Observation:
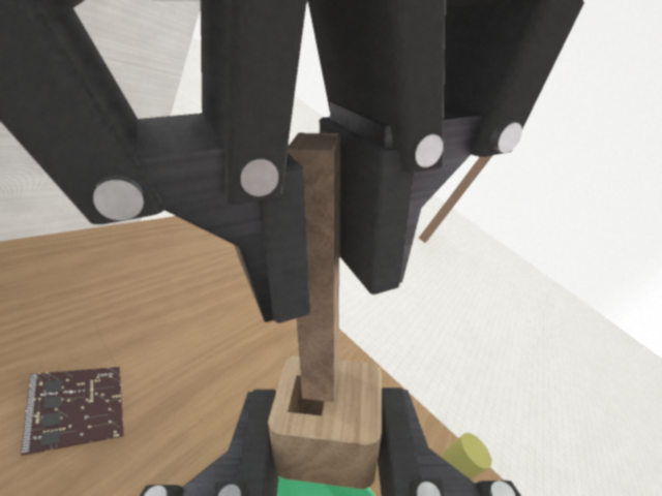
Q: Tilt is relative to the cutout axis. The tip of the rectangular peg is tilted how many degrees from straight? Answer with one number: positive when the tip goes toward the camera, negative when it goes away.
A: -1.8°
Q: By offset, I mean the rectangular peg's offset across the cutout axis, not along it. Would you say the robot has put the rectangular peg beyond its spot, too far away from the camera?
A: Yes
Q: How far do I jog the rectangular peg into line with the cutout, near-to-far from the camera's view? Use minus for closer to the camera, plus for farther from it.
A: -3 mm
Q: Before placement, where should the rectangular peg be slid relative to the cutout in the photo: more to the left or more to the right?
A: It should be slid more to the left.
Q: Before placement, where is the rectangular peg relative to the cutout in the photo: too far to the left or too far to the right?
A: It's too far to the right.
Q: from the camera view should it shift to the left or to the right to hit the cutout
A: to the left
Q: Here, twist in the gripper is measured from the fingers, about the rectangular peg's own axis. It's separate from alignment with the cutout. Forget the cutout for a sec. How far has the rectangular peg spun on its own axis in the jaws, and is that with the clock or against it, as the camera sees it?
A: 30.7 degrees with the clock
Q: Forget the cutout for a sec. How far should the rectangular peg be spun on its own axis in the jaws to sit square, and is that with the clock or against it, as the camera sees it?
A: 30.7 degrees against the clock
